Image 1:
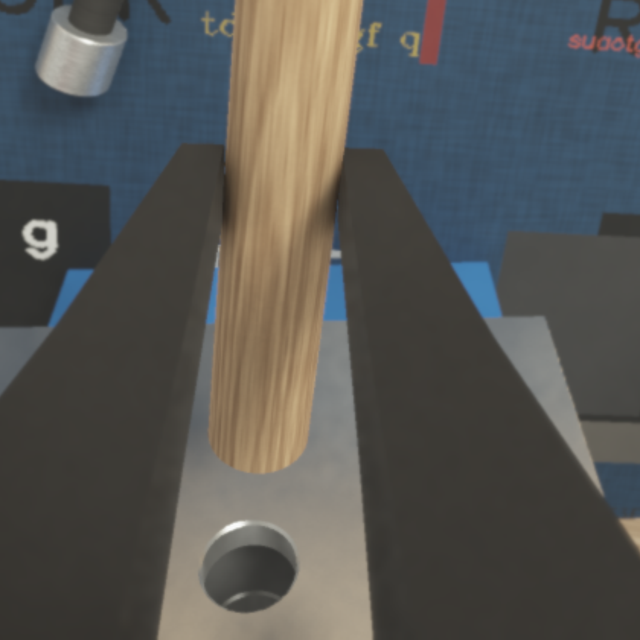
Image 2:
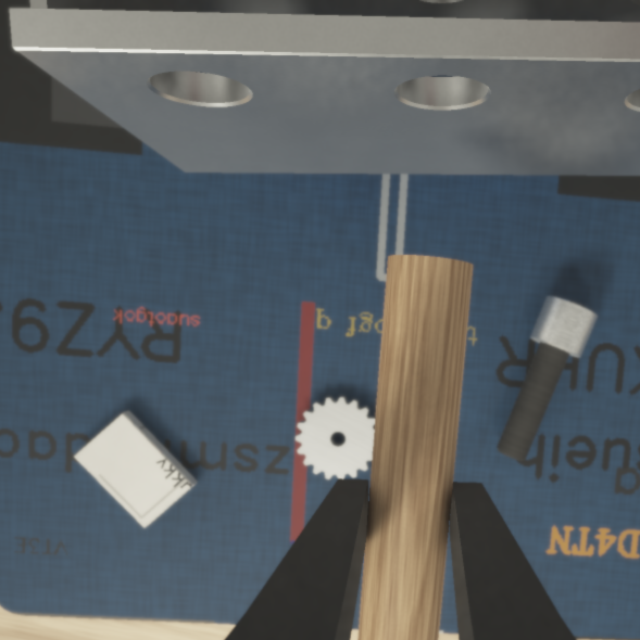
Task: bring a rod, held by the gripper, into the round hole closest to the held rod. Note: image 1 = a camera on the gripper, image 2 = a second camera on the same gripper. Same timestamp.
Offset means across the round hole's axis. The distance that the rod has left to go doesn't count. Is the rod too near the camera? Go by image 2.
No
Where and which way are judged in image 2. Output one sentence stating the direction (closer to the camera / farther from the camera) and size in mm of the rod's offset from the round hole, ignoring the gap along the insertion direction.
The rod is 2.1 mm farther from the camera.
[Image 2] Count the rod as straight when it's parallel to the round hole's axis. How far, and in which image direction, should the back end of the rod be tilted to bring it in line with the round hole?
6° to the right
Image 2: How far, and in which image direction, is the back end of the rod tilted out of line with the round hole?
6° to the left
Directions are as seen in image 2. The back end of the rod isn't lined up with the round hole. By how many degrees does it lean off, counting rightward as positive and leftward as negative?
-6°
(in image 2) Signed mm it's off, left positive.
3.1 mm
